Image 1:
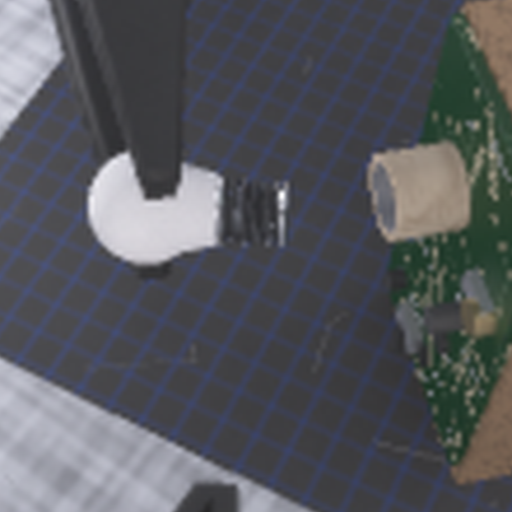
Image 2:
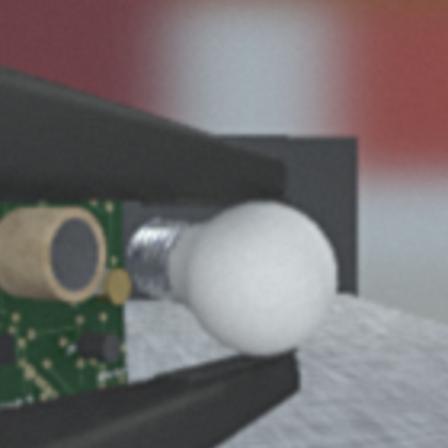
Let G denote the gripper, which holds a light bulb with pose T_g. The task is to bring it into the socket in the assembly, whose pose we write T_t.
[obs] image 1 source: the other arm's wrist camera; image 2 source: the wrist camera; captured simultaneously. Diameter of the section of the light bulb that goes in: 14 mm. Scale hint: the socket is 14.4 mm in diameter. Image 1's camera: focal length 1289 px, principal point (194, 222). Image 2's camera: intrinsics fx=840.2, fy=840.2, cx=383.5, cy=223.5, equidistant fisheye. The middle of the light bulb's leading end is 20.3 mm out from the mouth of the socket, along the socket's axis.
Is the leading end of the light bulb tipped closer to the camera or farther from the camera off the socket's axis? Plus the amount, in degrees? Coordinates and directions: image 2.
farther, 19 degrees
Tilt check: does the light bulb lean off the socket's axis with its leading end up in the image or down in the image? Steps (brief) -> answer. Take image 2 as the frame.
Leading end at (156, 257)
30 mm back along its center line: (264, 279)
If it were straight, that would be at (304, 261)
The difference has a component of 18.3 px down in the image
At about 6.35 px/mm, that's 18.3 / 6.35 = 2.9 mm
Its rear end leans asin(2.9 / 30) = 6° that way, so its leading end points up in the image
=> up
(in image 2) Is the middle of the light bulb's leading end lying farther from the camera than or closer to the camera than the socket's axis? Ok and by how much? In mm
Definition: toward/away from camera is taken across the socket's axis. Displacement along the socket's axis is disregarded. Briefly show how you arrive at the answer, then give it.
Image 2: leading end at (156, 257), socket at (75, 254)
Image 1: leading end at (288, 214), socket at (384, 197)
Let g be the gap along the axis, d the offset away from image 2's camera, and s the offset downward in image 2
s ≈ 0.0 mm
In image 2 it looks 14.8 mm out along the axis: 0.73 g + 0.68 d = 14.8
In image 1 it looks 19.5 mm out along the axis: 0.96 g - 0.13 d + 0.24 s = 19.5
Solving: g = 20.3 mm, d = 0.0 mm
=> 0.0 mm
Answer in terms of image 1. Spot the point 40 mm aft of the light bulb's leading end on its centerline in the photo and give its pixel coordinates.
(93, 203)
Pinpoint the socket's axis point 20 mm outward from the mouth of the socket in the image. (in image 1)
(289, 214)
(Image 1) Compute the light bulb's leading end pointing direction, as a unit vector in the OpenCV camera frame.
[0.99, 0.06, -0.12]
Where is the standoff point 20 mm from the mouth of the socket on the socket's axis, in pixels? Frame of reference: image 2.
(155, 257)
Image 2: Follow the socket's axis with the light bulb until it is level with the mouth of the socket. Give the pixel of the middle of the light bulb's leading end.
(75, 254)
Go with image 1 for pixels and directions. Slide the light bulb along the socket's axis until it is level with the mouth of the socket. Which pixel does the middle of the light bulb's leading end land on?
(384, 197)
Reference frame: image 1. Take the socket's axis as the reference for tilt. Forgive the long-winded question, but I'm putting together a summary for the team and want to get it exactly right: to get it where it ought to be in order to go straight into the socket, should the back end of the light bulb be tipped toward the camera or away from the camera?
Toward
